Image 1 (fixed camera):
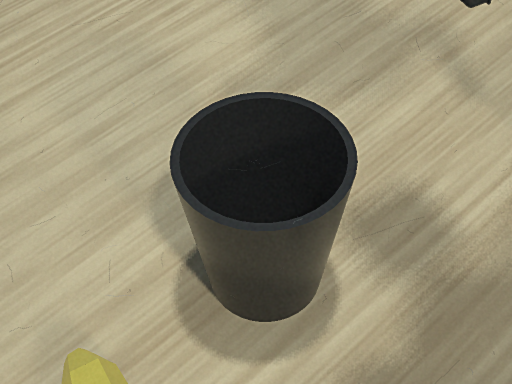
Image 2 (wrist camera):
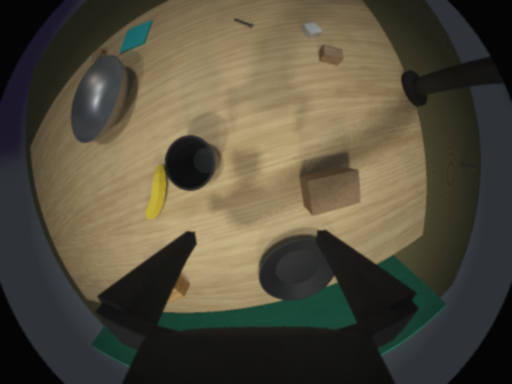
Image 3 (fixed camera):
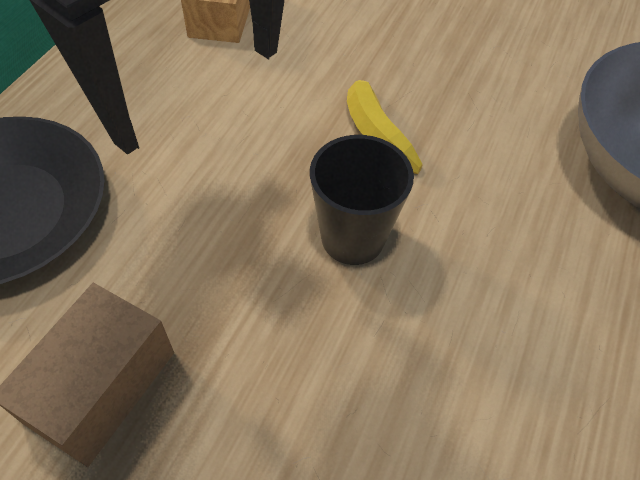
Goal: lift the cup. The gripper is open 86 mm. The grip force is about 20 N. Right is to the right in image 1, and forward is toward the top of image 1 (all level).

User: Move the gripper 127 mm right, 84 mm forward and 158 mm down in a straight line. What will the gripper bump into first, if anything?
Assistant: The box
